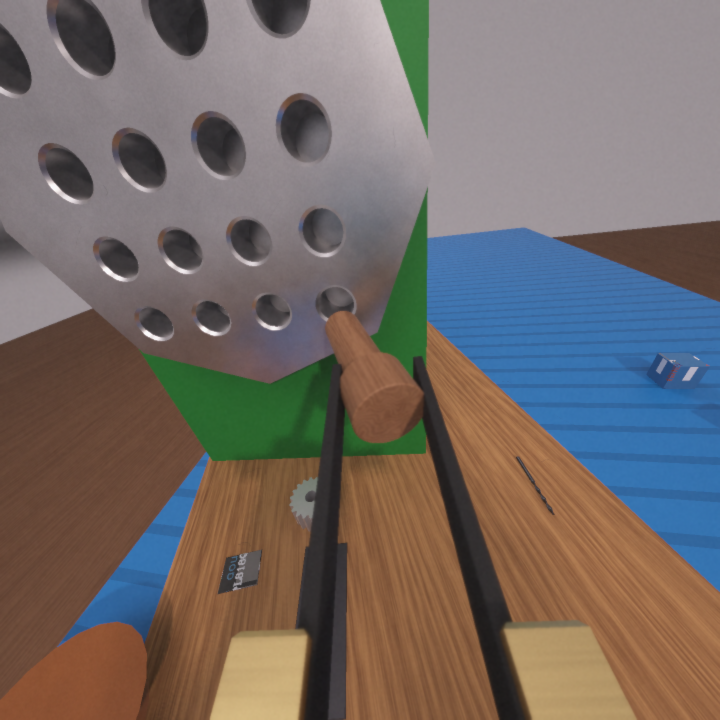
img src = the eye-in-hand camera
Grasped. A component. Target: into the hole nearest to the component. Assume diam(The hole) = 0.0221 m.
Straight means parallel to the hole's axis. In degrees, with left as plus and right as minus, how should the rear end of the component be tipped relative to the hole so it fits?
+19°
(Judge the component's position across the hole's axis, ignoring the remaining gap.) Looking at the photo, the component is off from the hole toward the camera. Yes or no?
No
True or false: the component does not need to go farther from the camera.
True
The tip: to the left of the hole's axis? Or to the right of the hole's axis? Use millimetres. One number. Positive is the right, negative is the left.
7.6
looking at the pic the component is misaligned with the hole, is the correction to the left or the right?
to the left
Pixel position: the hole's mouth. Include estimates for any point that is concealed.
(335, 305)
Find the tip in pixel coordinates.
(342, 327)
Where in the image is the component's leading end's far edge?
(338, 342)
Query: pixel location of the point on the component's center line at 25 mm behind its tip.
(352, 346)
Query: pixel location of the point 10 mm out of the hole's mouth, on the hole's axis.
(333, 311)
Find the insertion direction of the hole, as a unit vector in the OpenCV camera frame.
[0.06, -0.54, 0.84]
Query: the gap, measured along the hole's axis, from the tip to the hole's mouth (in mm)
3.8 mm
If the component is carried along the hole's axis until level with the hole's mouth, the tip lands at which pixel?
(342, 324)
